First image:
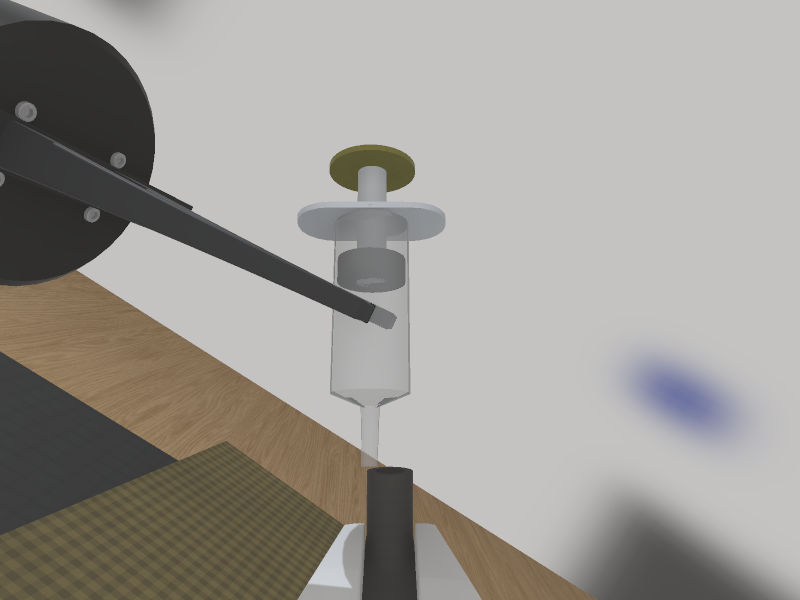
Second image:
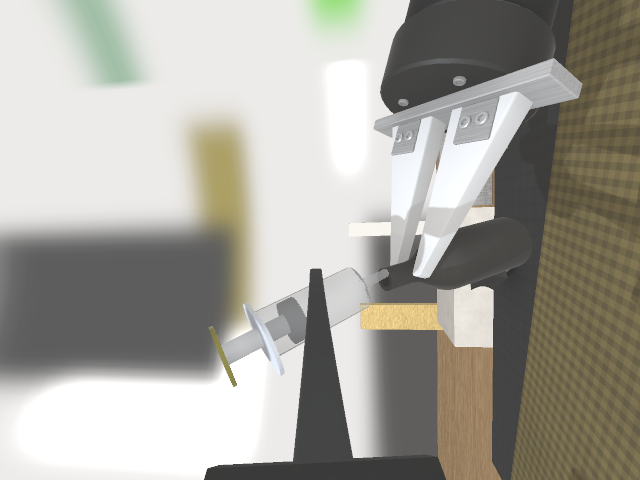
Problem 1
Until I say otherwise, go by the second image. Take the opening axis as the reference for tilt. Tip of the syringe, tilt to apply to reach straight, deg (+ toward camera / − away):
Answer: -4°
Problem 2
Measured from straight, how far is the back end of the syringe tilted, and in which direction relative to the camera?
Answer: 4°, away from the camera
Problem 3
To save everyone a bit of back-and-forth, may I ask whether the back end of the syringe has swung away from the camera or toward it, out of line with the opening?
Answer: Away
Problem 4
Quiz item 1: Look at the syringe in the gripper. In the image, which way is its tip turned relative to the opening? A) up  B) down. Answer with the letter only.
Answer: A
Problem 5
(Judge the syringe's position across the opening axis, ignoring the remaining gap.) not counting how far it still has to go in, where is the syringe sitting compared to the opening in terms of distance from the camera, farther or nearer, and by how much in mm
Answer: nearer, 6.2 mm
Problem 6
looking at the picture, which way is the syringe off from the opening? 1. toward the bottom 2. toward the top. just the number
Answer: 2
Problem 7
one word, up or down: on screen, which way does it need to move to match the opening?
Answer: down
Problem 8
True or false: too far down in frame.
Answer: False
